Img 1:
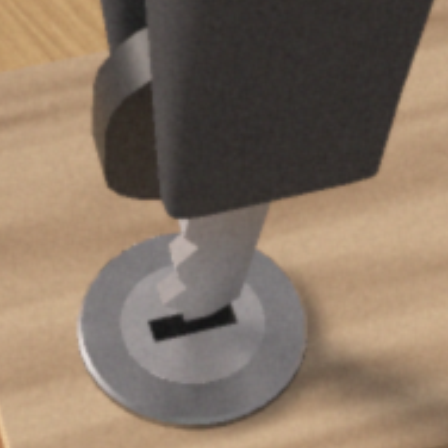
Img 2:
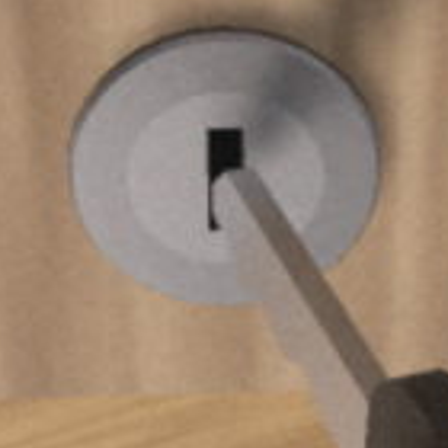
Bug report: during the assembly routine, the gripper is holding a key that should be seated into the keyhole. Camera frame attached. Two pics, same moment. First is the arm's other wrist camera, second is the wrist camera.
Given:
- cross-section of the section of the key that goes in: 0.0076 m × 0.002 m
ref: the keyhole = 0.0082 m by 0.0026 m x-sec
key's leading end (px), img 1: (193, 308)
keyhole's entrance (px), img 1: (192, 322)
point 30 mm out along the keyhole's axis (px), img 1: (196, 91)
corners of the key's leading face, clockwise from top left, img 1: (179, 301), (202, 295), (208, 315), (184, 321)
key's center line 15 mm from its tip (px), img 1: (208, 246)
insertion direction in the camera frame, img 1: [-0.02, 0.43, 0.90]
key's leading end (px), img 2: (226, 196)
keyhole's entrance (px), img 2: (225, 180)
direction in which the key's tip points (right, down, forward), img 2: [-0.36, -0.62, 0.69]
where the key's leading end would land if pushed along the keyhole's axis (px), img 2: (225, 179)
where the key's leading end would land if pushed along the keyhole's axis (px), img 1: (193, 321)
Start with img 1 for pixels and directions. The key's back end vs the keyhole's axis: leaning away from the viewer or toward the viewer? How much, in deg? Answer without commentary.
15° toward
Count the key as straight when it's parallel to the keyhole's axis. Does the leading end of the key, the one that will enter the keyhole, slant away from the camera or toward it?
away
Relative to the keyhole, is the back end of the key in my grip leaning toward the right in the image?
Yes
